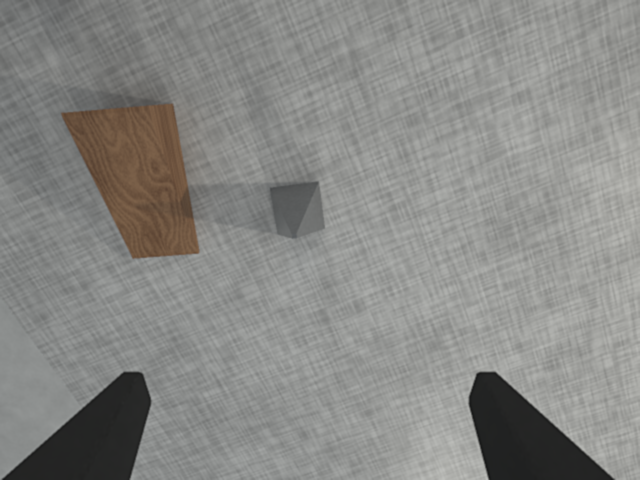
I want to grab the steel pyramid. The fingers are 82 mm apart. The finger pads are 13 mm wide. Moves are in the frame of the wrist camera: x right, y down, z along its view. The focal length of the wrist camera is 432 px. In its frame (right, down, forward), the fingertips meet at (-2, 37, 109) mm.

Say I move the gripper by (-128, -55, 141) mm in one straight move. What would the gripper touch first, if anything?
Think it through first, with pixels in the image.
Path of the gripper's tip: (310, 386) to (95, 208)
Height above the table: 159 mm to 6 mm
After 185 mm, a finger hits the wedge at (174, 206).
Answer: The wedge

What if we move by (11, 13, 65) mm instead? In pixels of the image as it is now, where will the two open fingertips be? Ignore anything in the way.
(240, 362) and (444, 362)

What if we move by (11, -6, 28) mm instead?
(217, 338) and (476, 338)
